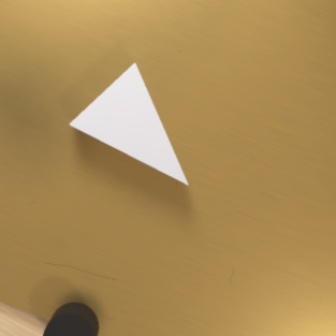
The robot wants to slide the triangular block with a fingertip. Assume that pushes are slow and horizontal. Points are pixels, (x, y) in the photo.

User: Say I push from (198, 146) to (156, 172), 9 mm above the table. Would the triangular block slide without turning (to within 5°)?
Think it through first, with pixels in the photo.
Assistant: In the photo, it goes mostly left.
The center of mass is at (131, 124).
The push's line passes below the center of mass.
Pushing left, below the center of mass, turns it clockwise.
Answer: No
